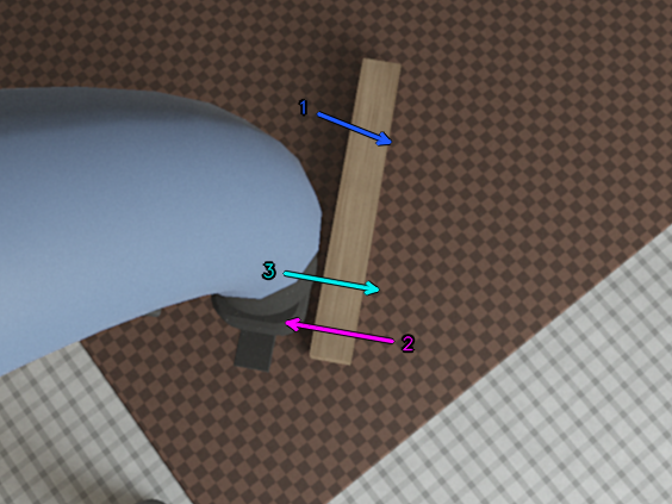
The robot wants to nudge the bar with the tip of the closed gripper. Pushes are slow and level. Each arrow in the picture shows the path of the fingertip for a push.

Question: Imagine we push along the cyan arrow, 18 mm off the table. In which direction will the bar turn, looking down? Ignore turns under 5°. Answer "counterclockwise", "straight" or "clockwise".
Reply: counterclockwise

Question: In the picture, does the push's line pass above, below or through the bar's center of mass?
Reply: Below it
